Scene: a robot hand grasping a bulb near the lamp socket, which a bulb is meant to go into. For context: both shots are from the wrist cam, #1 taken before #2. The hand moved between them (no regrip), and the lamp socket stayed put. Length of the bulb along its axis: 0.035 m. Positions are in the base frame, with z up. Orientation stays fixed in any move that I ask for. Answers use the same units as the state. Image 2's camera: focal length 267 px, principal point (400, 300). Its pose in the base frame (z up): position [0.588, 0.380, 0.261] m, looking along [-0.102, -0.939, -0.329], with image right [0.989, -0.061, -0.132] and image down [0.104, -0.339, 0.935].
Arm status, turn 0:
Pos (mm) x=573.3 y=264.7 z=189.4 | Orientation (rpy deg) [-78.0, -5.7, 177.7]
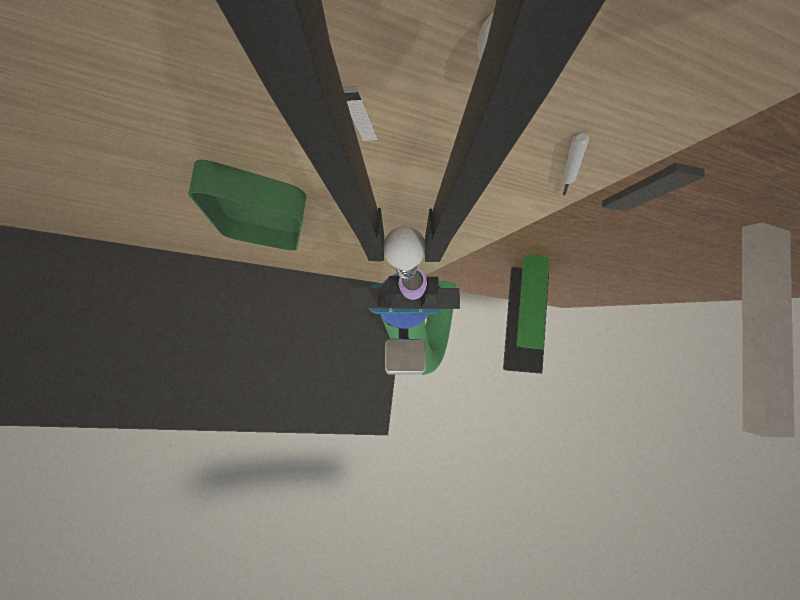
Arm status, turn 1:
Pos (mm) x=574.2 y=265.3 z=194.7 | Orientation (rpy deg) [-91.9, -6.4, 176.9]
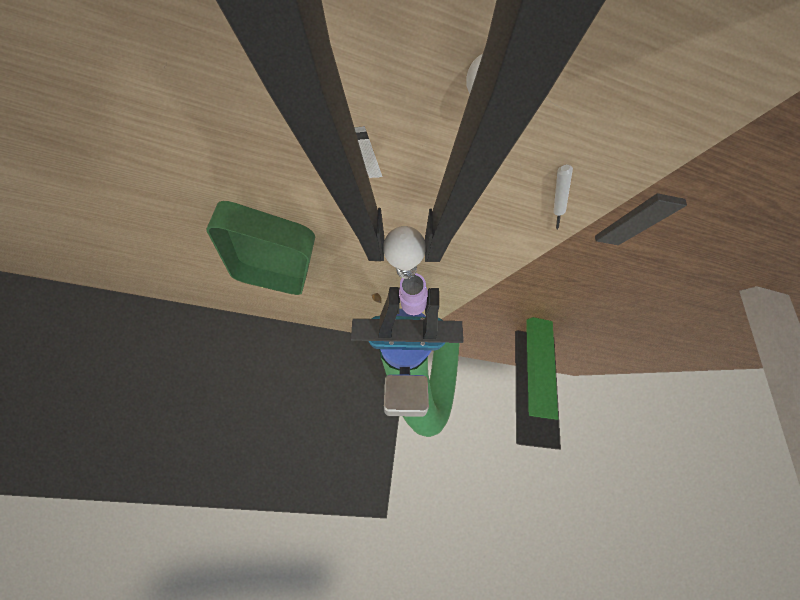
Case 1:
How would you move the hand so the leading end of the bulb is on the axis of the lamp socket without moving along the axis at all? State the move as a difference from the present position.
x=3.7 y=-0.1 z=3.4
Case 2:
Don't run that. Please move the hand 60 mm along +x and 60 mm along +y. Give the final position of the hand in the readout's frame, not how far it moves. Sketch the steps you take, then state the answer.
Now at x=574.2 y=265.3 z=194.7
Move by x=60.0 y=60.0 z=0.0
x: 574.2 + 60.0 = 634.2
y: 265.3 + 60.0 = 325.3
z: 194.7 + 0.0 = 194.7
=> x=634.2 y=325.3 z=194.7
